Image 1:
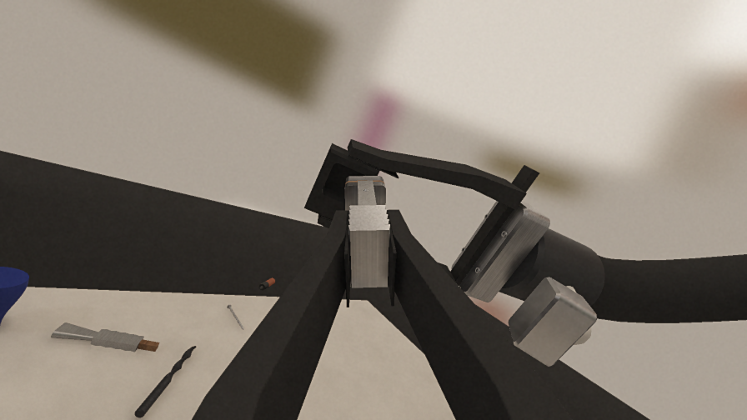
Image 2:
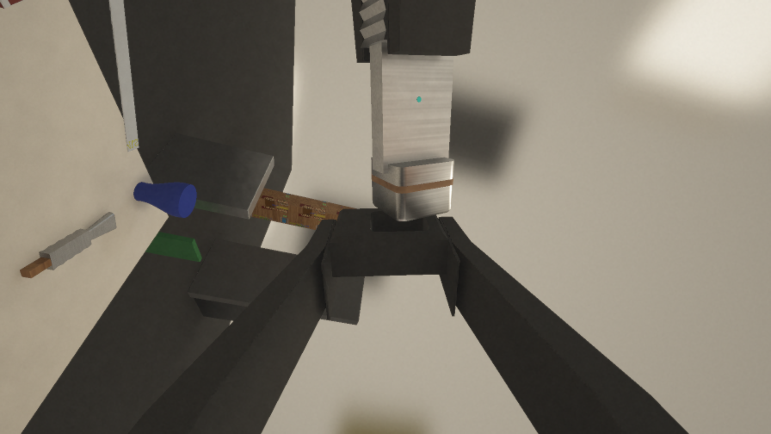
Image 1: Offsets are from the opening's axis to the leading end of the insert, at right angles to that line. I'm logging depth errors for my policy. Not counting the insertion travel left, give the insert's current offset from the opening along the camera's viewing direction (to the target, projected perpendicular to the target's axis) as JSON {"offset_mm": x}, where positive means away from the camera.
{"offset_mm": 1.5}
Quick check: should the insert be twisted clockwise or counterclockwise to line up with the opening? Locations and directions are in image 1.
clockwise
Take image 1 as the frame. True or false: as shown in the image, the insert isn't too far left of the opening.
True
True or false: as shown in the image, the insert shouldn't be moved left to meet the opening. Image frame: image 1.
False
